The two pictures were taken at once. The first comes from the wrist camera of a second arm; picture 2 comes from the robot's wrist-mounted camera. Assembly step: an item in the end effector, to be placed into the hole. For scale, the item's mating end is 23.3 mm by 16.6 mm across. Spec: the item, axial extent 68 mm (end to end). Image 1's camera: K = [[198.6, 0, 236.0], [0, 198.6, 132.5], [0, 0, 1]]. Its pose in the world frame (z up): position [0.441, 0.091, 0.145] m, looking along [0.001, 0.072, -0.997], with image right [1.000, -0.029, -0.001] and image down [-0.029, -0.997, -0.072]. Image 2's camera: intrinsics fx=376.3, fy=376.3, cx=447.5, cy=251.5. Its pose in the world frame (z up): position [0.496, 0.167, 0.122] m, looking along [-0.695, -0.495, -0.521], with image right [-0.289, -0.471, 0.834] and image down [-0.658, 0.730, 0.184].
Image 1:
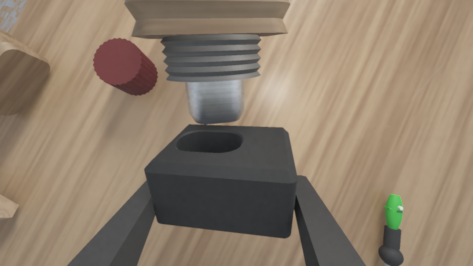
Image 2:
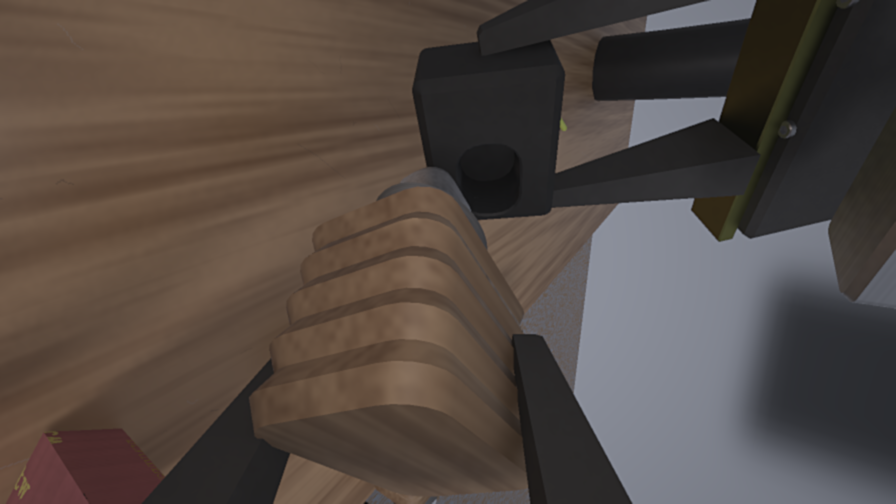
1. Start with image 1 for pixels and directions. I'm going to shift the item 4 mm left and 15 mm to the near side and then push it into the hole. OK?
Not yet. Roll the item 20 degrees clockwise, as seen from its tail end. Then make that move, and slide it straight in.
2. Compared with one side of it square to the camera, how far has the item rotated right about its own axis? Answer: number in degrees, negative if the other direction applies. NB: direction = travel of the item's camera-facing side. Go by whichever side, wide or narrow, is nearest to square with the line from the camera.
4
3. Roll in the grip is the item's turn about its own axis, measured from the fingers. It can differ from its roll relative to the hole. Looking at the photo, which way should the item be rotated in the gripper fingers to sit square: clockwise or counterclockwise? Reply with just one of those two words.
clockwise
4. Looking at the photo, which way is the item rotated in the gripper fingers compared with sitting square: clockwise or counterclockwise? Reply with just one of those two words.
counterclockwise
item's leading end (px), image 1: (217, 117)
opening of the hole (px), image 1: (209, 139)
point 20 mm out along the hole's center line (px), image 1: (204, 84)
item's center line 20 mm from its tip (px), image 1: (214, 69)
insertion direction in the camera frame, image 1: [0.03, 0.92, 0.40]
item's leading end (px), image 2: (435, 195)
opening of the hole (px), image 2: (489, 183)
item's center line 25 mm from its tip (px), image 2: (430, 261)
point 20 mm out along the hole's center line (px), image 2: (493, 232)
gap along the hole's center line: 3 mm
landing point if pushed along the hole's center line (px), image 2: (436, 188)
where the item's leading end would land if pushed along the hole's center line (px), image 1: (218, 124)
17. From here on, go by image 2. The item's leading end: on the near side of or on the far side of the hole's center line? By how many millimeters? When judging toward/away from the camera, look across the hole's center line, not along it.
2 mm to the far side
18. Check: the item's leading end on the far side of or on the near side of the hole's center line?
far side
